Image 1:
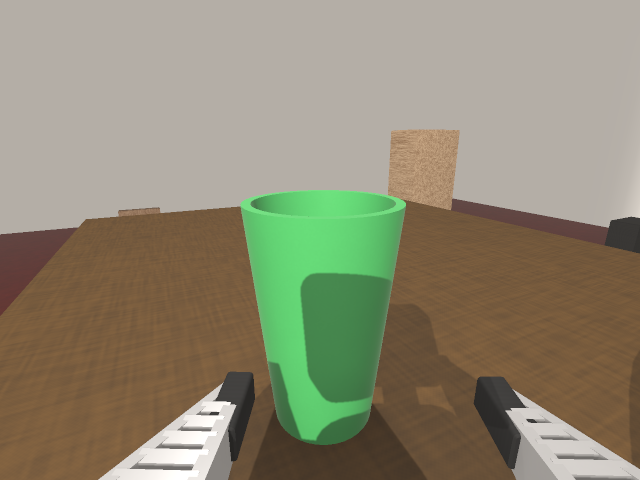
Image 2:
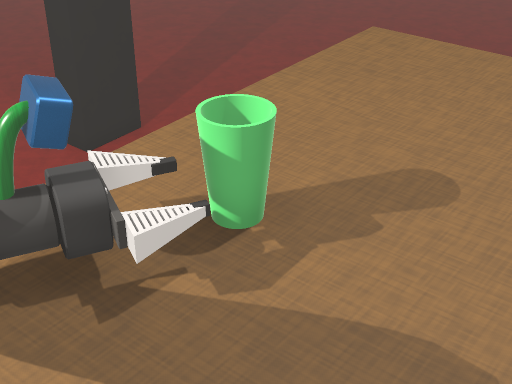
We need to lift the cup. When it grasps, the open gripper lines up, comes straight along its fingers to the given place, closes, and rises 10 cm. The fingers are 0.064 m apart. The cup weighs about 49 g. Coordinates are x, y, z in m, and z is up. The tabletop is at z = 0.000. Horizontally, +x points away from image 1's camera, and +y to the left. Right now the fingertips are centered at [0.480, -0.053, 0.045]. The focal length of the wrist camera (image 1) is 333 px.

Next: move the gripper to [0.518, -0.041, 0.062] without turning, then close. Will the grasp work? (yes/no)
yes

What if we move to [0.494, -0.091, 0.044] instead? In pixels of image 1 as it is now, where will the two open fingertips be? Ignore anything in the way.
[375, 362] and [571, 365]
